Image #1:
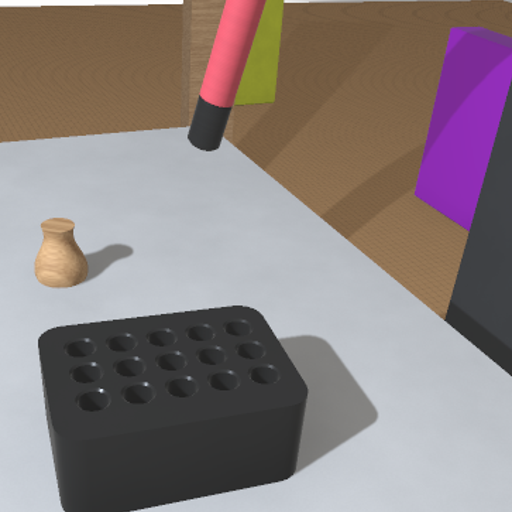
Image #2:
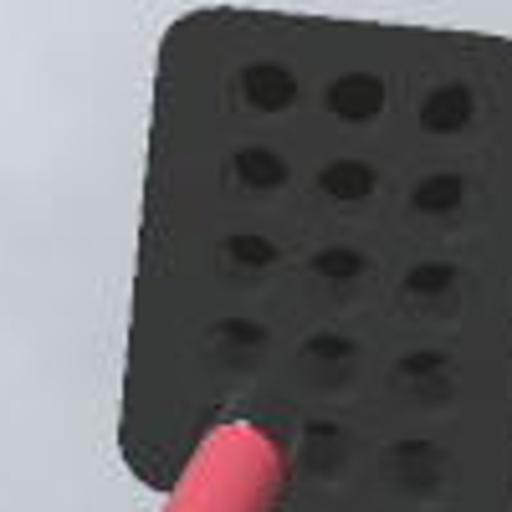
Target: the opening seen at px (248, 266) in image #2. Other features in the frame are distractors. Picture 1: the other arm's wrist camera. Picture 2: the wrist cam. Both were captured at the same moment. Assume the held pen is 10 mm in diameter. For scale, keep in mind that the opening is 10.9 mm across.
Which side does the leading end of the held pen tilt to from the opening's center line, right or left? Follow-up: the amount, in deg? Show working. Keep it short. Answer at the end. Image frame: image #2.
Leading end at [265, 417]
20 mm back along its center line: [230, 481]
If it were straight, that would be at [261, 456]
The difference has a component of 31.5 px left
At about 8.75 px/mm, that's 31.5 / 8.75 = 3.6 mm
Its back end leans asin(3.6 / 20) = 10° that way, so its leading end points right
Answer: 10° right
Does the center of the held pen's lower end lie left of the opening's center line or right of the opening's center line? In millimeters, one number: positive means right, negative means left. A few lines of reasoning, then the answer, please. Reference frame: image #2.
Leading end at [265, 417], opening at [248, 266]
Gap along the axis ≈ 86.8 mm
Pushed straight in, it lands at [276, 303]
Its miss has a component of 28.1 px right
Scale that way ≈ 5.86 px/mm
Offset = 28.1 / 5.86 = 4.8 mm
Answer: 4.8
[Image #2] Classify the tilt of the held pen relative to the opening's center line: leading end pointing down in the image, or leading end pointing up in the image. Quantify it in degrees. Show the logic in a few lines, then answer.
Leading end at [265, 417]
20 mm back along its center line: [230, 481]
If it were straight, that would be at [261, 456]
The difference has a component of 29.8 px down in the image
At about 8.24 px/mm, that's 29.8 / 8.24 = 3.6 mm
Its back end leans asin(3.6 / 20) = 10° that way, so its leading end points up in the image
Answer: 10° up
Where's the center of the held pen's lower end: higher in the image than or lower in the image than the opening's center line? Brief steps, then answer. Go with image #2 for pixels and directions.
Leading end at [265, 417], opening at [248, 266]
Gap along the axis ≈ 86.8 mm
Pushed straight in, it lands at [276, 303]
Its miss has a component of 35.3 px down in the image
Scale that way ≈ 5.5 px/mm
Offset = 35.3 / 5.5 = 6.4 mm
Answer: Lower
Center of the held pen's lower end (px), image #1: [202, 144]
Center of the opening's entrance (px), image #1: [182, 386]
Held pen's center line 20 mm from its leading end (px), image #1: [222, 80]
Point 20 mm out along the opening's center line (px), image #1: [183, 340]
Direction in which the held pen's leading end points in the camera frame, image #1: [-0.31, 0.72, 0.62]
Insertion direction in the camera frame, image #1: [-0.07, 0.81, 0.58]
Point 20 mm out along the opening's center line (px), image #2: [244, 284]
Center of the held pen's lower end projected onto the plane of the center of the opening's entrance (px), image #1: [193, 374]
